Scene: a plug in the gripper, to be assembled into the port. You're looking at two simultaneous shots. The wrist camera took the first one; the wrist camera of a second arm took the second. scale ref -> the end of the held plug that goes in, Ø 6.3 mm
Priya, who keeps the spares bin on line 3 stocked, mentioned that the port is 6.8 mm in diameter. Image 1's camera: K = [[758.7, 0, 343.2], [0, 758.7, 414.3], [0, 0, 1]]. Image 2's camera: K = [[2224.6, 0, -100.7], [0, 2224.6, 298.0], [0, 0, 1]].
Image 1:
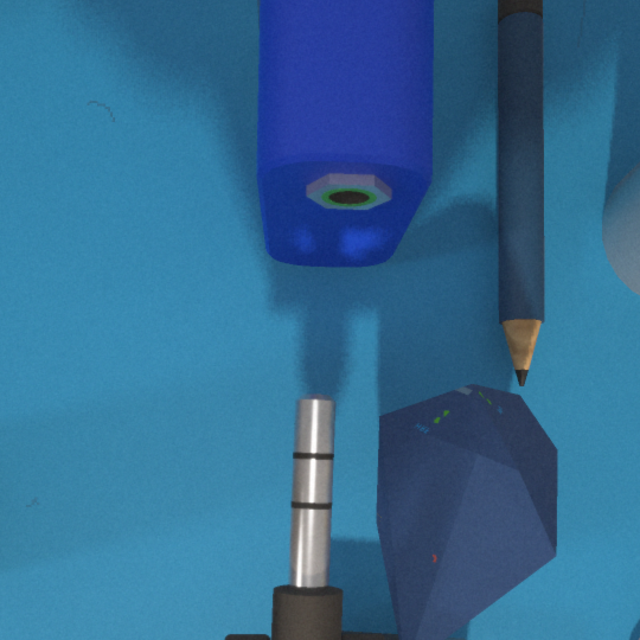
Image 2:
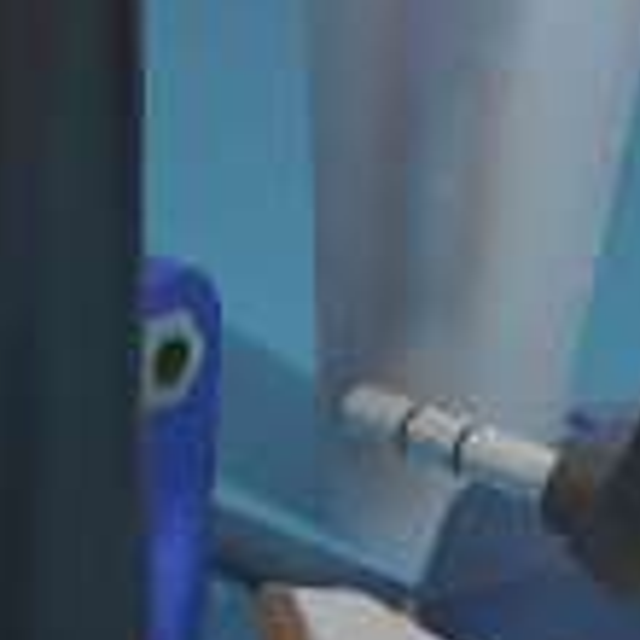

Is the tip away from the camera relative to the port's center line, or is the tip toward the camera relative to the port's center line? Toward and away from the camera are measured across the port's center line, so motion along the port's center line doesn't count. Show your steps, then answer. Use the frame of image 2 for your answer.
Image 2: tip at (353, 408), port at (170, 362)
Image 1: tip at (315, 395), port at (349, 197)
Let g be the gap along the axis, d the offset away from image 2's camera, and s the offset downward in image 2
s ≈ -2.7 mm
In image 2 it looks 22.5 mm out along the axis: 0.8 g + 0.59 d = 22.5
In image 1 it looks -4.7 mm across the axis (right is positive): 0.84 d - 0.54 s = -4.7
Solving: g = 33.5 mm, d = -7.3 mm
Answer: toward
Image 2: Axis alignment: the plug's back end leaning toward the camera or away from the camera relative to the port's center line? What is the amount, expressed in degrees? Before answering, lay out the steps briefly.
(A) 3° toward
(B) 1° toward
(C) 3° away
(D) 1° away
If it were straight, the plug would be seen about 58° from end-on
It's seen about 57° from end-on
Its back end leans 58 - 57 = 1° toward the camera, so its tip points away from the camera
Answer: B
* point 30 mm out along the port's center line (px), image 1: (346, 377)
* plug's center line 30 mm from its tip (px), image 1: (308, 589)
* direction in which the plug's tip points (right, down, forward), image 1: [0.04, -1.00, 0.06]
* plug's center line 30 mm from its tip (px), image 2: (569, 487)
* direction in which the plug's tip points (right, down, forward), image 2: [-0.66, -0.26, 0.71]
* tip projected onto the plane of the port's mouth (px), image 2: (145, 331)
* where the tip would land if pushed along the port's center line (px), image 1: (319, 184)
